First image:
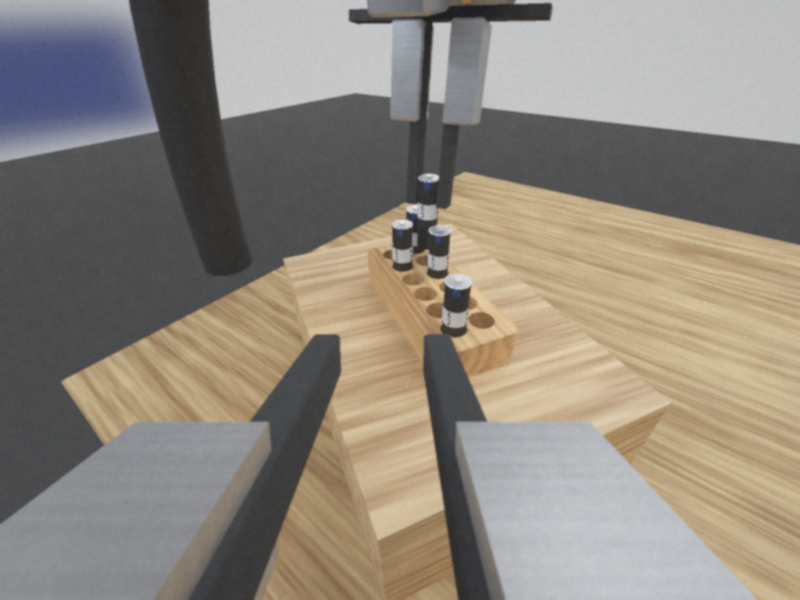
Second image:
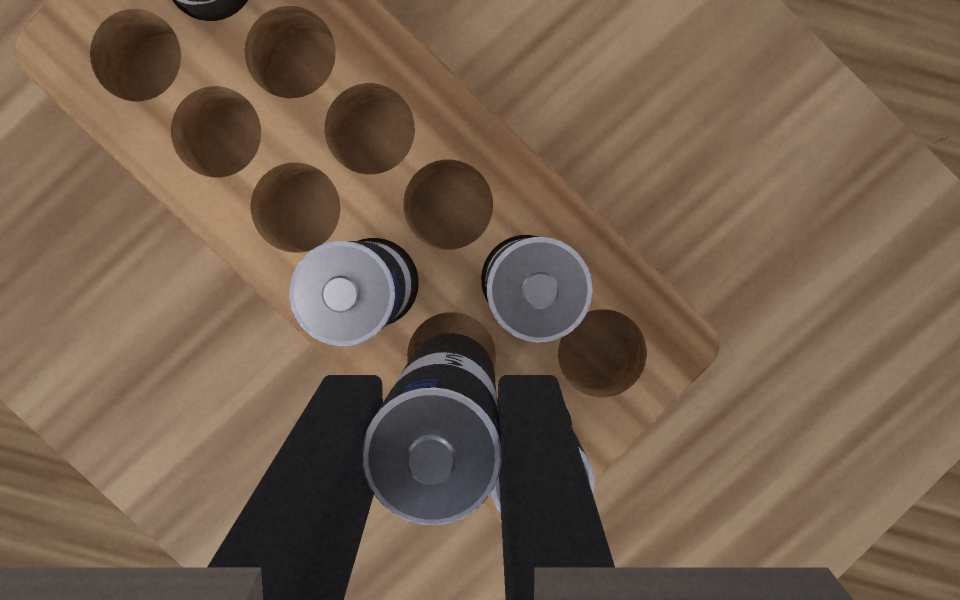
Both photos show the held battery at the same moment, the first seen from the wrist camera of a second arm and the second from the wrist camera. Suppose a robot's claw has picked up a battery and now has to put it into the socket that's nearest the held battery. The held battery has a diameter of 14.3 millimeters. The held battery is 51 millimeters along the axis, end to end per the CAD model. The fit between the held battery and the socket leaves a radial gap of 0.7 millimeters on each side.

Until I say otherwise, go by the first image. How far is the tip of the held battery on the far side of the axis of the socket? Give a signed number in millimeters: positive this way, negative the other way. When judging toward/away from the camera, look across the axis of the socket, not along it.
1.7
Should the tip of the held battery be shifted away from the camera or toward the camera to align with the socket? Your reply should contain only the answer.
toward
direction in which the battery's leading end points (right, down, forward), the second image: [0.00, -0.07, 1.00]
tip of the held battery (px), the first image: (426, 245)
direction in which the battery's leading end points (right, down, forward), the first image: [0.01, 0.80, 0.60]
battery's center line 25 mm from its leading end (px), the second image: (443, 407)
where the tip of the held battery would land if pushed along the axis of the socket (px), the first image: (426, 259)
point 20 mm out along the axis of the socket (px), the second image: (447, 374)
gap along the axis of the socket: 11.9 mm
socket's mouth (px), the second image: (451, 356)
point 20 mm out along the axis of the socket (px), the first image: (426, 236)
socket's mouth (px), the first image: (425, 260)
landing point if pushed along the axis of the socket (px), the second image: (453, 365)
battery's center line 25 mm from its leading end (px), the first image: (427, 213)
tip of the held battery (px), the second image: (450, 376)
